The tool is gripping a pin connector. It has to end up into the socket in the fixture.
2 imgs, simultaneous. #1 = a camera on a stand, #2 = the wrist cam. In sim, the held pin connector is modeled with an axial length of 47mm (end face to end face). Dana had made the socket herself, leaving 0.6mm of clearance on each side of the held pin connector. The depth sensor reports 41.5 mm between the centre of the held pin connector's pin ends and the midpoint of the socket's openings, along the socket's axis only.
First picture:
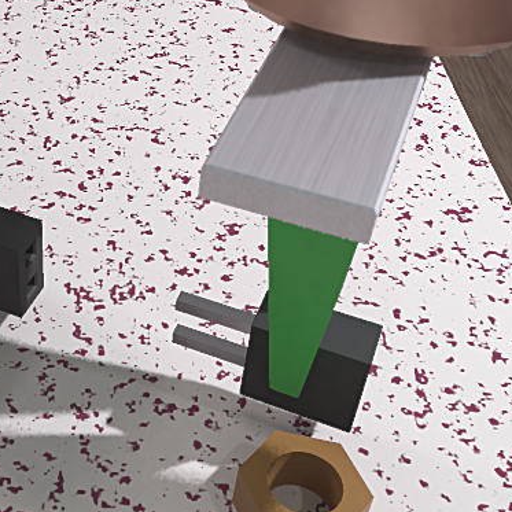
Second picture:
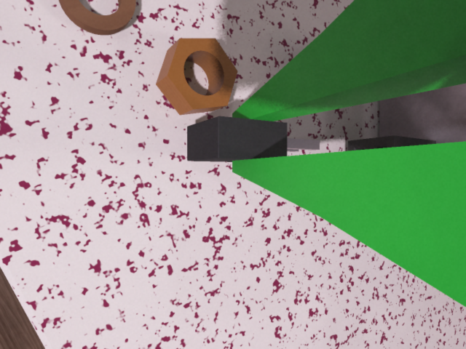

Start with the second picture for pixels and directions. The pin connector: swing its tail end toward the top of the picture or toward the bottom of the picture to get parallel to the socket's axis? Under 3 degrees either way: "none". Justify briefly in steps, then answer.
Leading end at (305, 146)
30 mm back along its center line: (243, 142)
If it were straight, that would be at (243, 141)
The difference has a component of 1.8 px toward the bottom of the picture
At about 2.76 px/mm, that's 1.8 / 2.76 = 0.7 mm
Its tail end leans asin(0.7 / 30) = 1° that way, so its leading end points toward the top of the picture
Answer: none

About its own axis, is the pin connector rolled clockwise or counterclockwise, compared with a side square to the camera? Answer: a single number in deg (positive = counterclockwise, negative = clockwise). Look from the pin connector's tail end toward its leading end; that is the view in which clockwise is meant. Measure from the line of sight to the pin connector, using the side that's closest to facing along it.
6

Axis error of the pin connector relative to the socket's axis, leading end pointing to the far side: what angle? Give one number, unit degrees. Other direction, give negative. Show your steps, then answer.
If it were straight, the pin connector would be seen about 48° from end-on
It's seen about 48° from end-on
Its tail end leans 48 - 48 = 0°
Answer: 0

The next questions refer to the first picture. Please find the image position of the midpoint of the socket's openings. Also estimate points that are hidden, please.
(31, 270)

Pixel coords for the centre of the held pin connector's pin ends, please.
(176, 316)

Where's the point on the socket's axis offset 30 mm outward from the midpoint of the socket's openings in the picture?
(134, 306)

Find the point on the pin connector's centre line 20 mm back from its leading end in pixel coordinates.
(254, 342)

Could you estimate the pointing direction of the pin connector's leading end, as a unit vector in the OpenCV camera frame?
[-0.89, -0.27, 0.37]

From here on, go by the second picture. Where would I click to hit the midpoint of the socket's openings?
(369, 152)

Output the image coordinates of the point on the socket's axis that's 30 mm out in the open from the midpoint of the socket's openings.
(323, 148)

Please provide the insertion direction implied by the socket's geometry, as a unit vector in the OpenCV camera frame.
[0.86, 0.02, 0.51]

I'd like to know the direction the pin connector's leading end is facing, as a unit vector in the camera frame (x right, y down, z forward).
[0.86, 0.00, 0.50]

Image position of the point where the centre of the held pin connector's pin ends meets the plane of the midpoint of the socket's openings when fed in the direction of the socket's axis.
(372, 152)

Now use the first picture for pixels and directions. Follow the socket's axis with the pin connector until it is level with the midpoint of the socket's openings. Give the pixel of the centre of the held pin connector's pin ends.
(31, 266)
